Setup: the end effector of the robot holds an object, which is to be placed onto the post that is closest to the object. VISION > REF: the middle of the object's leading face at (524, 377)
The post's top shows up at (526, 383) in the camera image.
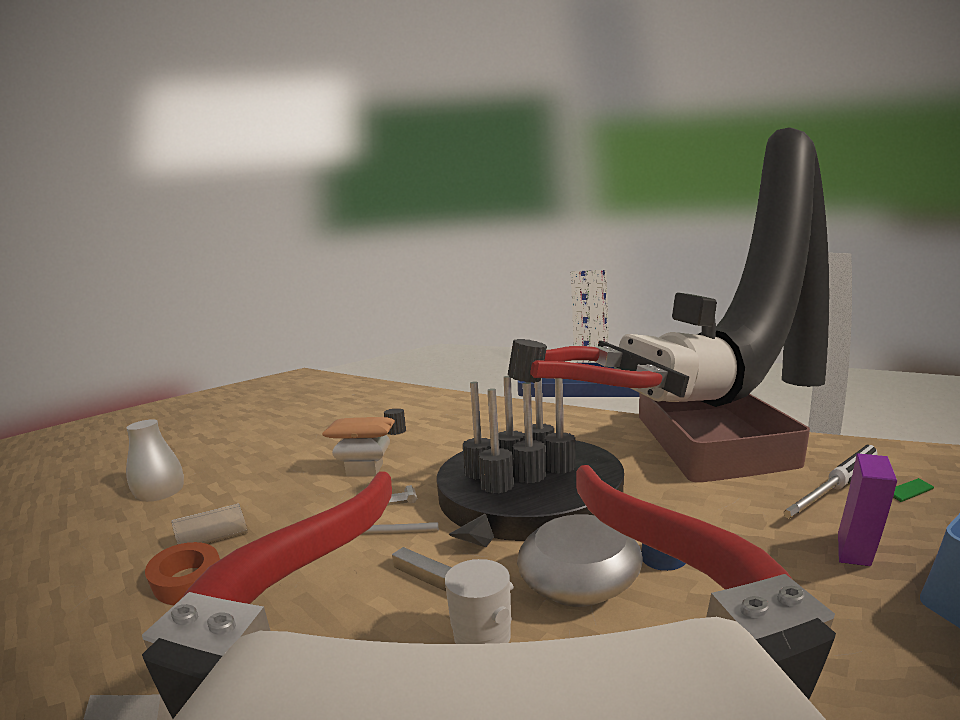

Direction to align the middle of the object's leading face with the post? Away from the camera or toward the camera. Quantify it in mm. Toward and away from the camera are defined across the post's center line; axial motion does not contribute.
Unclear from this view: probably between 6.0 mm toward and 6.0 mm away. I'd look again from closer, or from another side.
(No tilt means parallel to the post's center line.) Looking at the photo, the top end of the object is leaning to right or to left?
right
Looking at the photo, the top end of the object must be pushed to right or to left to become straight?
left
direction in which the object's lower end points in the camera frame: [-0.15, 0.96, 0.25]
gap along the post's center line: 3.8 mm
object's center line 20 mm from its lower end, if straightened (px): (522, 347)
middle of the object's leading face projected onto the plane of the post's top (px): (524, 382)
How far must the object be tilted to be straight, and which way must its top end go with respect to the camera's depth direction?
3 degrees, top end away from the camera
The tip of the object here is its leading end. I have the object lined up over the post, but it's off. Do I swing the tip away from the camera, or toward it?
Toward the camera.
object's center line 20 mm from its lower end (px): (529, 348)
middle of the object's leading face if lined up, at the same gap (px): (526, 377)
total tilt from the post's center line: 13°
